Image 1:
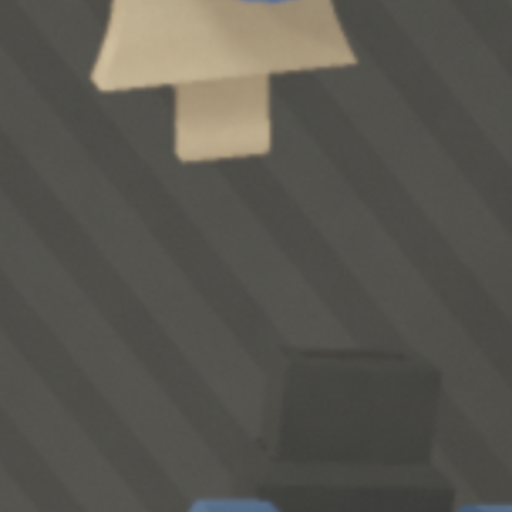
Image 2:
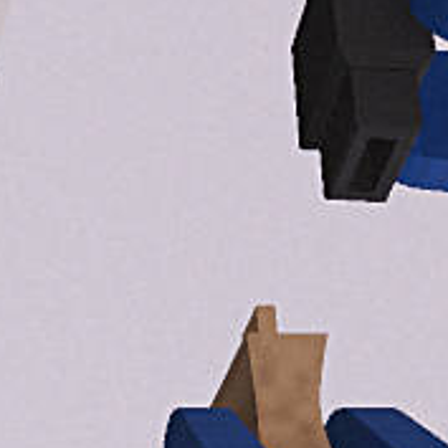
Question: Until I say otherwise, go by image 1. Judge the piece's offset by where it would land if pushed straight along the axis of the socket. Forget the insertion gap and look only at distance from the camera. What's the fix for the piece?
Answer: Move it toward the camera.

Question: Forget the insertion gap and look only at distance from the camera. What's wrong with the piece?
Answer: Too far from the camera.

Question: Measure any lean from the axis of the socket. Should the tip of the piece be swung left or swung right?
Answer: It should be swung left.

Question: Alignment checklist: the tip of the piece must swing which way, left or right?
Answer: left

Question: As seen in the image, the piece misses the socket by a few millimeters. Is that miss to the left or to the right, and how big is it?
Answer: To the left, 10.3 mm

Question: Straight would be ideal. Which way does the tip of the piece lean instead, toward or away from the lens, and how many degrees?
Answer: Away from the lens, 6.0°

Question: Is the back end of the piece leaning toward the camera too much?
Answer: Yes

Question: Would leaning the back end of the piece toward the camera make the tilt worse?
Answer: Yes
